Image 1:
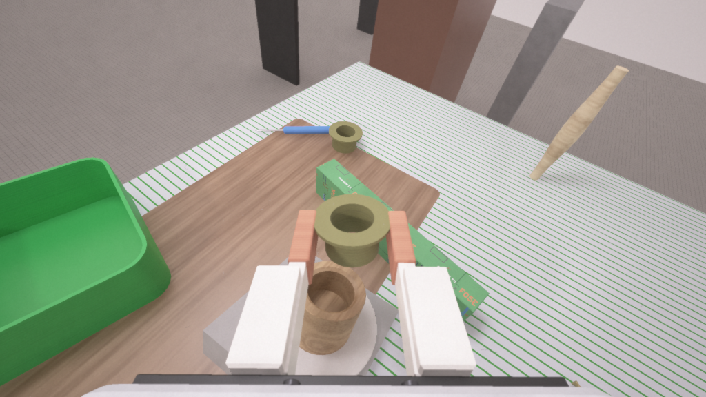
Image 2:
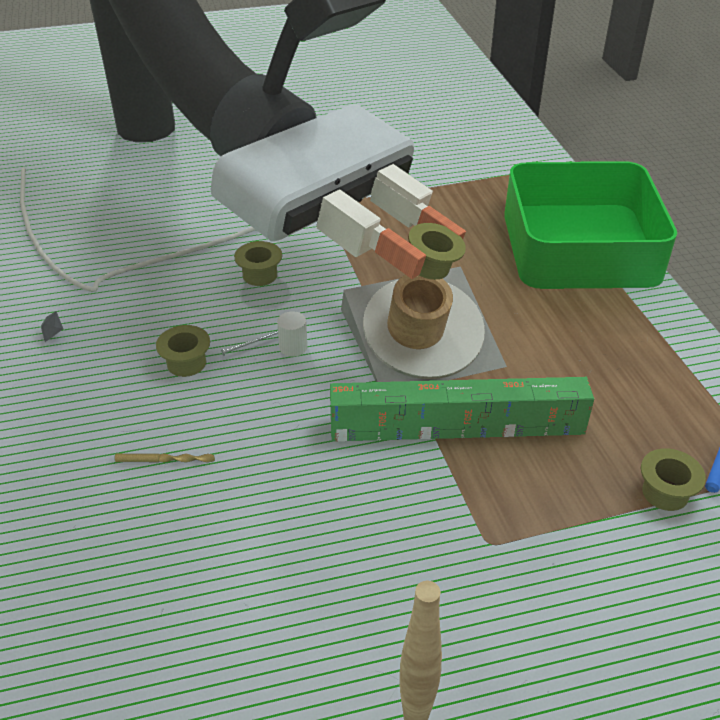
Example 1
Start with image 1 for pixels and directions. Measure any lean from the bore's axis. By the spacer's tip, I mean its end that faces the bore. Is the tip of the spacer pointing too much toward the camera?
No
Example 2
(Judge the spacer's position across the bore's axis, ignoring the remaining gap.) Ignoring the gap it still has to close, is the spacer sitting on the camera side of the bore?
No
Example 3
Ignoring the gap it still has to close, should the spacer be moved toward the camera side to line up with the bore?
Yes
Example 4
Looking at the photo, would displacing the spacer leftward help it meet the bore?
Yes
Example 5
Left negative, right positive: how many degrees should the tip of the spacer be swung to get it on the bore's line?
-13°
